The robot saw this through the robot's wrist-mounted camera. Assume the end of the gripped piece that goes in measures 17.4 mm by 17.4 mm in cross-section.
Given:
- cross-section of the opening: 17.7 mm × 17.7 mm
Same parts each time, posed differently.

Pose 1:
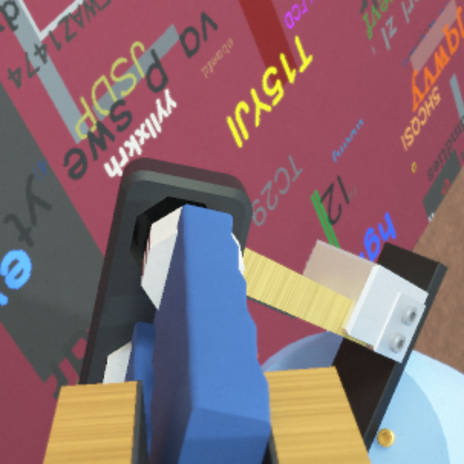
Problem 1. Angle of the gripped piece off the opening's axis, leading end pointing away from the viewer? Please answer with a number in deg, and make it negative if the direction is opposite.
-3.1
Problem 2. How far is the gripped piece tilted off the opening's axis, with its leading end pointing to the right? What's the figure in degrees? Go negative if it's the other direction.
1.2
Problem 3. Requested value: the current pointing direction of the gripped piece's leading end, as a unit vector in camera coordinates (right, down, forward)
[-0.04, -0.21, 0.98]

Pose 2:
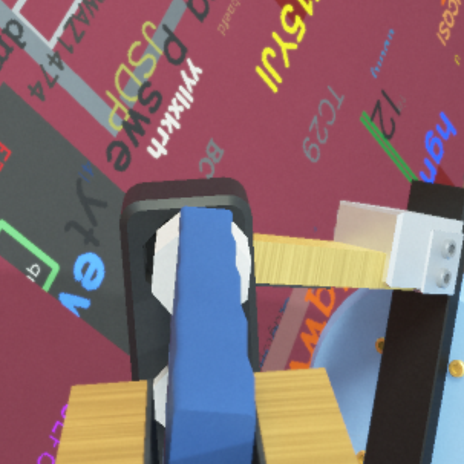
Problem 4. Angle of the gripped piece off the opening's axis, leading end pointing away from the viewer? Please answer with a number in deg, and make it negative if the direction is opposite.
0.1
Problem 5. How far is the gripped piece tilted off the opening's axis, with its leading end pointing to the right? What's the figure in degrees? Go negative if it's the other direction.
1.1
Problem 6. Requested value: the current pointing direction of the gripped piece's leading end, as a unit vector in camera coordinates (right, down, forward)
[-0.02, -0.21, 0.98]
